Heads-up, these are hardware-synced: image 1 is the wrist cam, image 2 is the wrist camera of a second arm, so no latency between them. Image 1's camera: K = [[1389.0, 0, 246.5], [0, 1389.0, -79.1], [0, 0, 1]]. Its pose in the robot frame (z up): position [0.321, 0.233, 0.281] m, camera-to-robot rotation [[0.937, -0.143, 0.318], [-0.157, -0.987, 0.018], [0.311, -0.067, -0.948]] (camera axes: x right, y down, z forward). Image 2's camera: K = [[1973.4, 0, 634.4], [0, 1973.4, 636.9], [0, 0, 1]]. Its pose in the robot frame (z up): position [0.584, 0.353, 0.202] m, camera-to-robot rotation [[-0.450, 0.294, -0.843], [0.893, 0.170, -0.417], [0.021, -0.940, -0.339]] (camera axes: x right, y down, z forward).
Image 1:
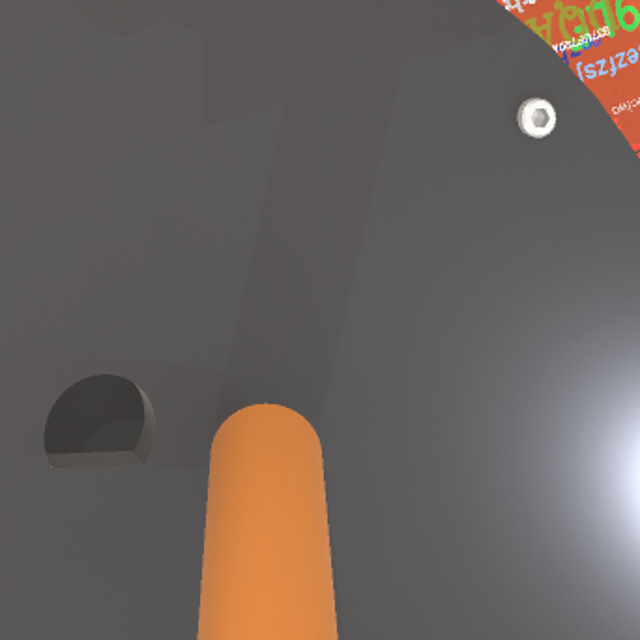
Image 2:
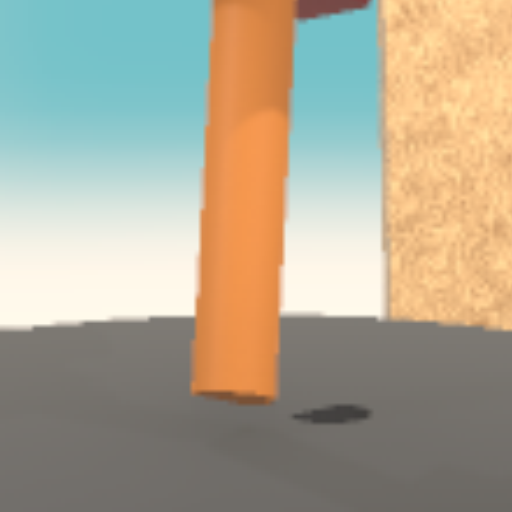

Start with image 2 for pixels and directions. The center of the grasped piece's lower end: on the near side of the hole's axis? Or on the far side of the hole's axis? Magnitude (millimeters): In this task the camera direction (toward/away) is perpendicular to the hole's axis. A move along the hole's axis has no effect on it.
Near side, 9.7 mm
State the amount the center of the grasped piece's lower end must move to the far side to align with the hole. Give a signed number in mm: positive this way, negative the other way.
9.7
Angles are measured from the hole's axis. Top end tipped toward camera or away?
away
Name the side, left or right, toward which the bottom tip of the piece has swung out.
left
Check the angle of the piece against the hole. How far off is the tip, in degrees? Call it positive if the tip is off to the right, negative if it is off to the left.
-5°
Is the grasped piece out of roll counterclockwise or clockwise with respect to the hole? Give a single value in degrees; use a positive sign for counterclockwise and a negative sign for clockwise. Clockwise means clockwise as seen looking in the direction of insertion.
6
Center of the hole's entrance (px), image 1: (100, 432)
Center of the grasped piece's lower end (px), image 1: (266, 456)
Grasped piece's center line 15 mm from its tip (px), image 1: (266, 536)
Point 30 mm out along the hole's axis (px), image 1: (174, 531)
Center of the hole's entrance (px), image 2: (331, 413)
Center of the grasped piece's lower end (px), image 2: (233, 398)
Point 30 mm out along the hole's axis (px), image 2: (325, 209)
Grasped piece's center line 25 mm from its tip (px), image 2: (242, 224)
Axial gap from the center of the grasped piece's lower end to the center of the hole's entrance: 4.9 mm
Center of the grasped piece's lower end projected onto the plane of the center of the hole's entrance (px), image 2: (235, 431)
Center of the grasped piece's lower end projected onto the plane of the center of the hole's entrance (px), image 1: (251, 443)
